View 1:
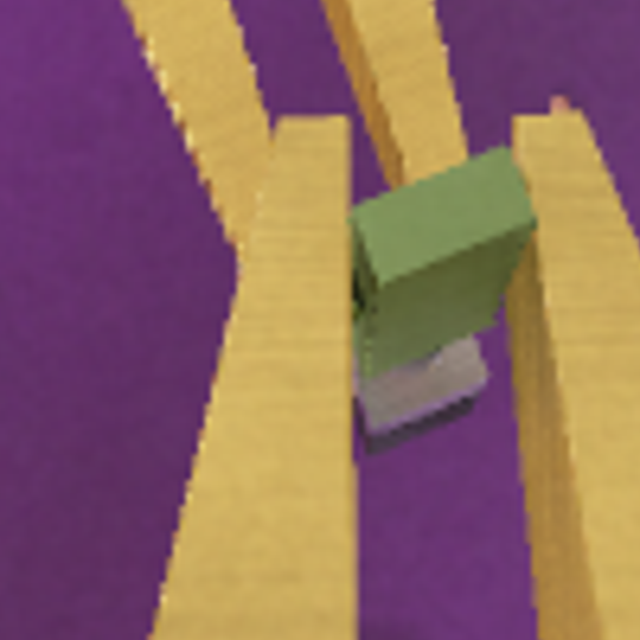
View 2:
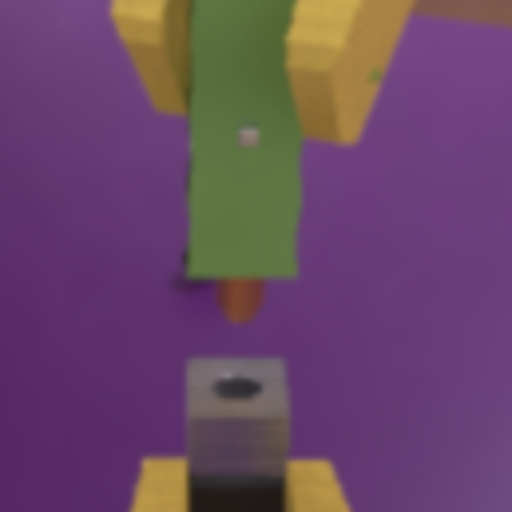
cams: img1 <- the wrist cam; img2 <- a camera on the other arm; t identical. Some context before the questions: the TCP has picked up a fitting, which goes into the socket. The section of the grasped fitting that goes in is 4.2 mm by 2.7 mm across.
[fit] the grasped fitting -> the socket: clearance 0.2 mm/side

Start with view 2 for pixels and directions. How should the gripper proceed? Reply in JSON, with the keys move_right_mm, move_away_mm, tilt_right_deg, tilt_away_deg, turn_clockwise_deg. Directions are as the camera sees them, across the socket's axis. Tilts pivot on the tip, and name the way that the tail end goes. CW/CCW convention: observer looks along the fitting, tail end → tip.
{"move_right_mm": 0.0, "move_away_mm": -0.1, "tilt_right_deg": 0, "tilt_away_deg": 0, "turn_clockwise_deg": 0}

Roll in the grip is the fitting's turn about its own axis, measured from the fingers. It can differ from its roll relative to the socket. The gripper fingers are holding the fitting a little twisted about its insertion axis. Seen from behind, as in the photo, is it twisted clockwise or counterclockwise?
Counterclockwise

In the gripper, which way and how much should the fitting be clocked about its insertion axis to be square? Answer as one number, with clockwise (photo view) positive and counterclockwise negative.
19.9°

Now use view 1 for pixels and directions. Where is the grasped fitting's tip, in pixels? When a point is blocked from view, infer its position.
(416, 333)

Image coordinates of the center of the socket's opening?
(411, 347)

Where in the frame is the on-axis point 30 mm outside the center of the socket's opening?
(429, 272)

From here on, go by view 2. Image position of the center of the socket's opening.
(237, 387)

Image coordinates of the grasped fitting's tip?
(239, 317)

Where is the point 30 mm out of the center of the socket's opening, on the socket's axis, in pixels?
(246, 93)

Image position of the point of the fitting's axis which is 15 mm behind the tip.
(244, 171)

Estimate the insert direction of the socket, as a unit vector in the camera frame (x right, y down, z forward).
[0.00, 0.91, 0.41]

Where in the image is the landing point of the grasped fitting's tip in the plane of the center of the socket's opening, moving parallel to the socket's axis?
(237, 386)

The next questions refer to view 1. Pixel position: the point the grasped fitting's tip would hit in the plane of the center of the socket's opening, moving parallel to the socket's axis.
(412, 349)
